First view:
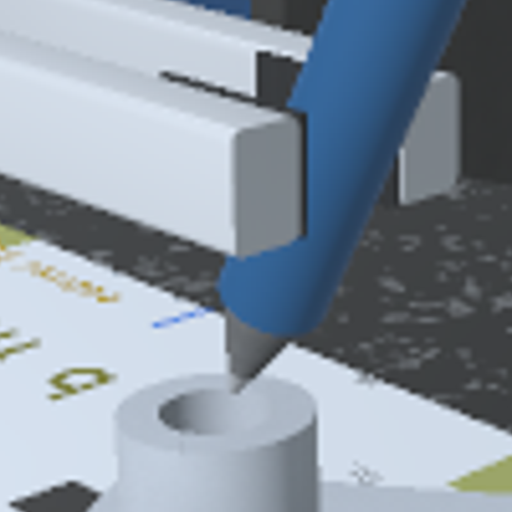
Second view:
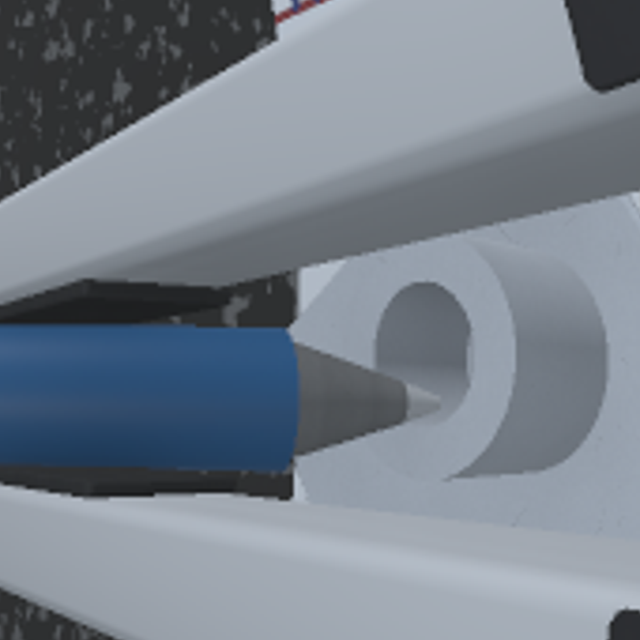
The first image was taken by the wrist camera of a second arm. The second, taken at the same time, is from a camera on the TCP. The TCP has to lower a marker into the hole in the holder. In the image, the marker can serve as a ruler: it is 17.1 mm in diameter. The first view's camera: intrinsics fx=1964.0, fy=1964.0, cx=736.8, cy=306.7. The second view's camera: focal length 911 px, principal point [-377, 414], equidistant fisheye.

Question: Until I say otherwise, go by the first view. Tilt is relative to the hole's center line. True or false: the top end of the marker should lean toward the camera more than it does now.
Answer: False

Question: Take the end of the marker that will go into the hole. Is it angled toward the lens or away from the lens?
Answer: Away from the lens

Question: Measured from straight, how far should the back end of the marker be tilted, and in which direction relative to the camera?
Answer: 23°, away from the camera

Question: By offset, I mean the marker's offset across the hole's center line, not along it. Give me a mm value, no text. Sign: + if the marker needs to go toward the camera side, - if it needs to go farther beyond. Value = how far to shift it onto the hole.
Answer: 6.3

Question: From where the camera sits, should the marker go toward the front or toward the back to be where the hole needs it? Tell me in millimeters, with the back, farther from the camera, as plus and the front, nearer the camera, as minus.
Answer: -6.3 mm

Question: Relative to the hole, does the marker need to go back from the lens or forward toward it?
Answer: Forward toward the lens, 6.3 mm.

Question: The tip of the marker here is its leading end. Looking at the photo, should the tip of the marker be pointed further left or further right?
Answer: It should be pointed further right.

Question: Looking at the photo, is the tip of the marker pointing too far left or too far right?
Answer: It's pointing too far left.

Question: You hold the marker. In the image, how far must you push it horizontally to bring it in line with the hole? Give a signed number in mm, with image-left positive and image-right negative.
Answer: +2.6 mm

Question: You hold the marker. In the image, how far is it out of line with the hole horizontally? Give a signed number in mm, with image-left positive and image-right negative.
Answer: -2.6 mm
